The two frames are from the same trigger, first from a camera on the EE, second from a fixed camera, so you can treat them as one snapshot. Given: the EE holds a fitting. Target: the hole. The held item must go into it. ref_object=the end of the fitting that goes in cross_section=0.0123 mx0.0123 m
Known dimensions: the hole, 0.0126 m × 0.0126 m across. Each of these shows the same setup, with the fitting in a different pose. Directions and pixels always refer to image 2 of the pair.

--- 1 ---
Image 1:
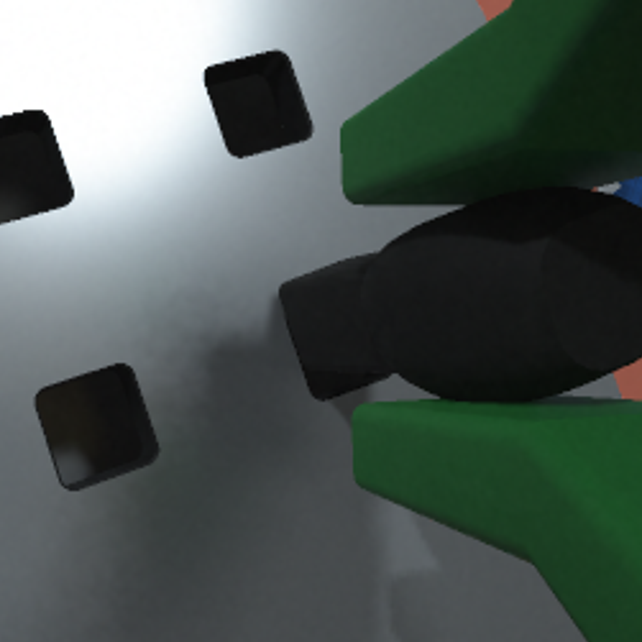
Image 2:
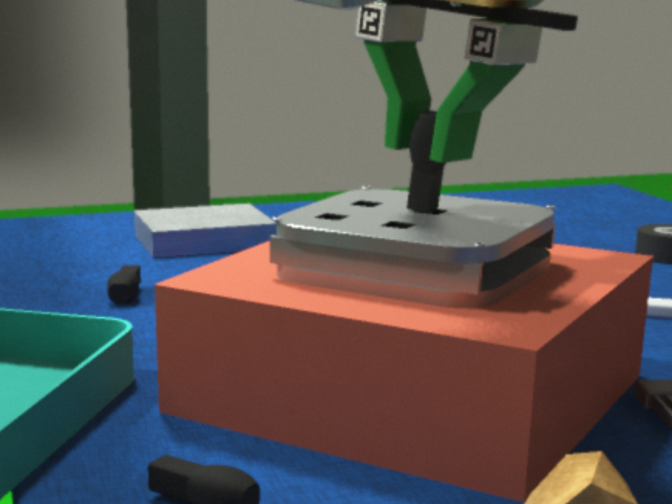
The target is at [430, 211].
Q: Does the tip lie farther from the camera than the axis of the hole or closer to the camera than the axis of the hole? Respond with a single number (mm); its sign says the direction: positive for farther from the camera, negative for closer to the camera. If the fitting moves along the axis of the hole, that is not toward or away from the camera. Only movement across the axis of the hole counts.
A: 1

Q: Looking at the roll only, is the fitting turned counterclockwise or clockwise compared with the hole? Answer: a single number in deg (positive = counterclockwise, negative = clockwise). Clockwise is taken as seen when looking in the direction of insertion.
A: 3

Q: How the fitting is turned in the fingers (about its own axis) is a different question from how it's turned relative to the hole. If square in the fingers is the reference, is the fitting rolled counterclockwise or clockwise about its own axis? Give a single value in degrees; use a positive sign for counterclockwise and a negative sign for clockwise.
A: 18

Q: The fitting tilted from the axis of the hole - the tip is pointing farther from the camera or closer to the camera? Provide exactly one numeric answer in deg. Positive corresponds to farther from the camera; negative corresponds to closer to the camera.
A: 2

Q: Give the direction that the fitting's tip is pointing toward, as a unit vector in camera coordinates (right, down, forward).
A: [-0.08, 0.92, 0.38]

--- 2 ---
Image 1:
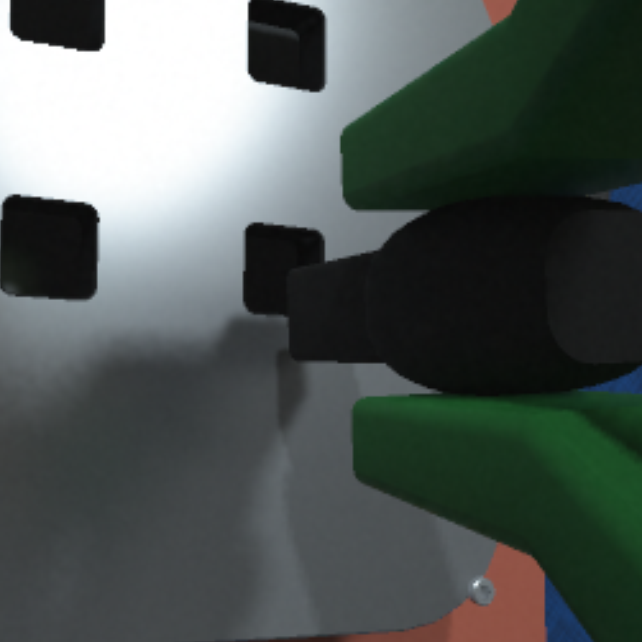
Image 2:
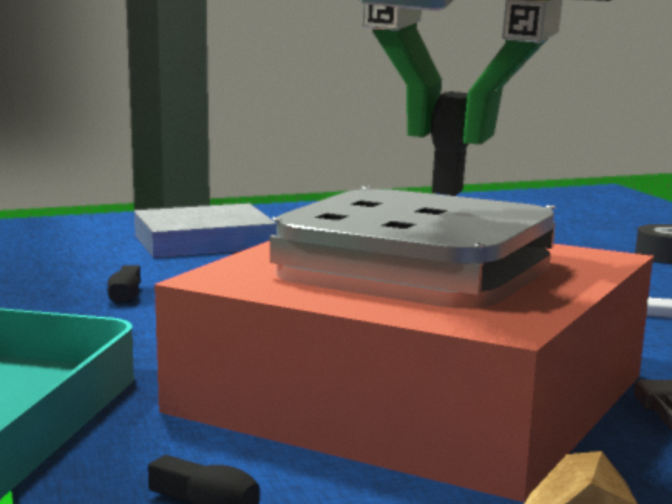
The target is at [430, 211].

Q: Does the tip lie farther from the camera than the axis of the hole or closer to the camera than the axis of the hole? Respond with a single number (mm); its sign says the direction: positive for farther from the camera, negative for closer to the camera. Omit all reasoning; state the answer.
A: -2

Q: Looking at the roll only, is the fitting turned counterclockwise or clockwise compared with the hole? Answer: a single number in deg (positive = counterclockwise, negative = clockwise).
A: 5

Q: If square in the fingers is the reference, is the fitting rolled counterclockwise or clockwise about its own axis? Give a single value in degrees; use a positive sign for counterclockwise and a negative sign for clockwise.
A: 0

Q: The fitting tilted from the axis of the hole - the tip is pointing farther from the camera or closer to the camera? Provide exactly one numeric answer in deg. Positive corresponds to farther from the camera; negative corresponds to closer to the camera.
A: 6

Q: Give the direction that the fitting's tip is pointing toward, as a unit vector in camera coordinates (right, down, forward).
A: [-0.01, 0.91, 0.42]

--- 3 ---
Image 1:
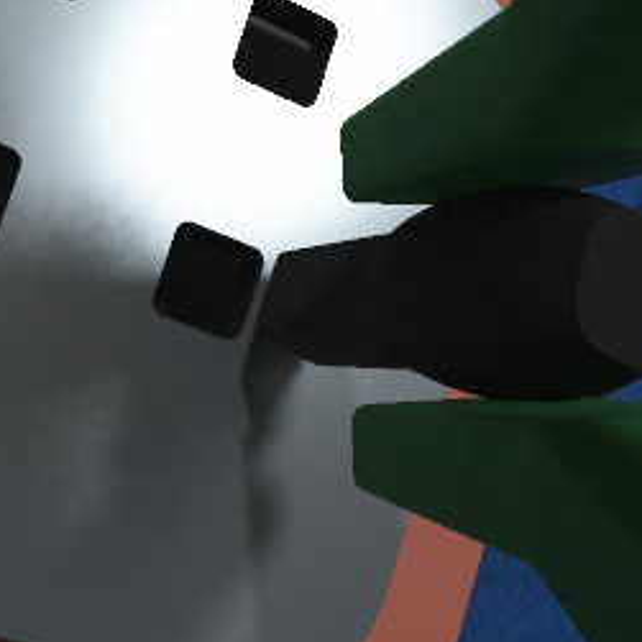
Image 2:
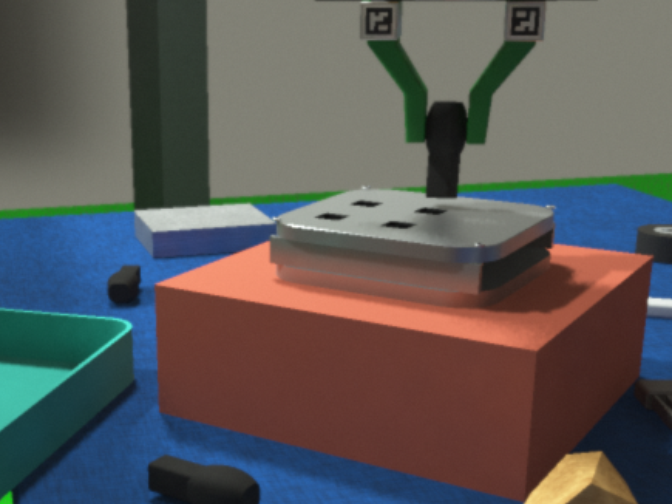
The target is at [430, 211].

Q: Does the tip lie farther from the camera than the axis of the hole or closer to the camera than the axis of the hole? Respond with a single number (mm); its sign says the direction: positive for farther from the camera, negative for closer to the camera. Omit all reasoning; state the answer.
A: 11

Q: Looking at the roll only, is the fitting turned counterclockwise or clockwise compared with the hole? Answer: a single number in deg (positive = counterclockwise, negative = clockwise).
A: -1

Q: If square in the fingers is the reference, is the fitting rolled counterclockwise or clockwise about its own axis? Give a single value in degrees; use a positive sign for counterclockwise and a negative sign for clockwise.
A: -22

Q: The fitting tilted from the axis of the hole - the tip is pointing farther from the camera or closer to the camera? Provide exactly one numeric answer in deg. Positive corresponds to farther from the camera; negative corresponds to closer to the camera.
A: -8

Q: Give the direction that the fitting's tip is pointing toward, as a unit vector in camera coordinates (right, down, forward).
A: [-0.04, 0.98, 0.19]

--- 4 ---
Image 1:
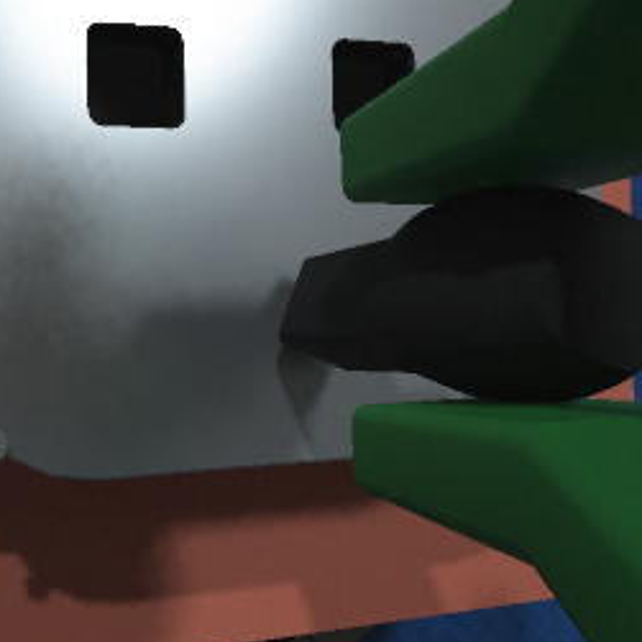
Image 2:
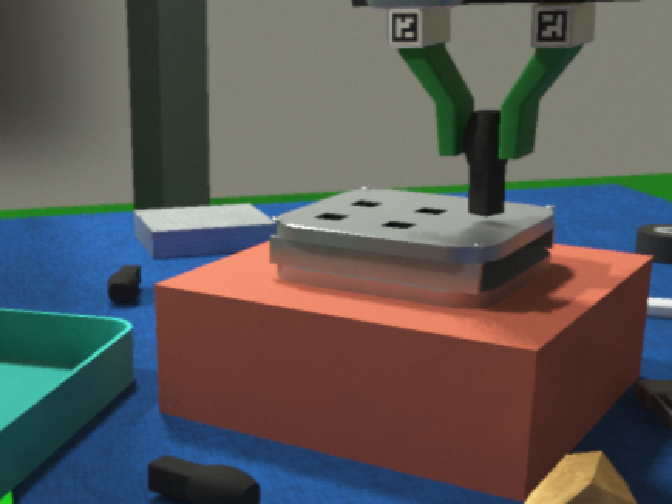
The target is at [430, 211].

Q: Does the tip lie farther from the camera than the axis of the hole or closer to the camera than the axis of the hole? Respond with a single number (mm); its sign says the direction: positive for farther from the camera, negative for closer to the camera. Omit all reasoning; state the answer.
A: -22

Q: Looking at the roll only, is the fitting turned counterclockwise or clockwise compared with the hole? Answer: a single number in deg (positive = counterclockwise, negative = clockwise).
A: -23

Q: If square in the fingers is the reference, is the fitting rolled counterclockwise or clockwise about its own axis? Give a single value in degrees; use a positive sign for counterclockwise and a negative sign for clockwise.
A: -23

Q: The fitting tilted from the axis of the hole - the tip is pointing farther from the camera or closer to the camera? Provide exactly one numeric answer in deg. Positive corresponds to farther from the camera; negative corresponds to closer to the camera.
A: 1

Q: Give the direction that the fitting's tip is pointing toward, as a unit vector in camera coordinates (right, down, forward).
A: [0.05, 0.94, 0.33]

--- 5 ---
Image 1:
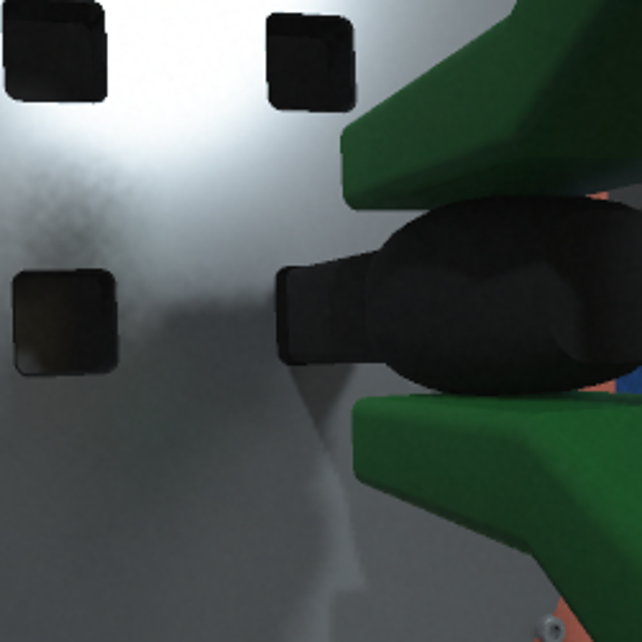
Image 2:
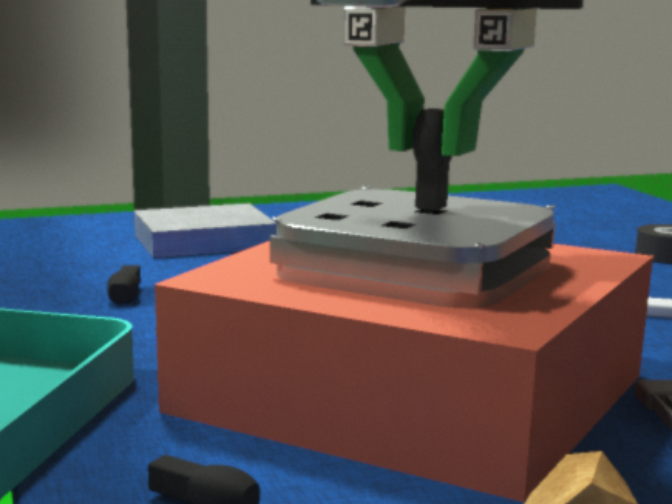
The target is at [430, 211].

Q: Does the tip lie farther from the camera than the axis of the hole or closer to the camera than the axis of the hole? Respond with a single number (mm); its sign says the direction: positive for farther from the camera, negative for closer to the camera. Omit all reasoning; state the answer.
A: 0

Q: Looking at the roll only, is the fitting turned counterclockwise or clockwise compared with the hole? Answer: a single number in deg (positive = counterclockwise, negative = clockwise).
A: 0

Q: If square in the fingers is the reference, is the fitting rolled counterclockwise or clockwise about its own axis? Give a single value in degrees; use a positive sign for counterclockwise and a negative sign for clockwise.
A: 0

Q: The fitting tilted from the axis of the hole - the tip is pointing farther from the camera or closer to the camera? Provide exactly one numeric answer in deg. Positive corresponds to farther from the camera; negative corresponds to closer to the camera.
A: 0

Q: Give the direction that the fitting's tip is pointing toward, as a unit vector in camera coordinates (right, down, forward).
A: [0.01, 0.94, 0.33]
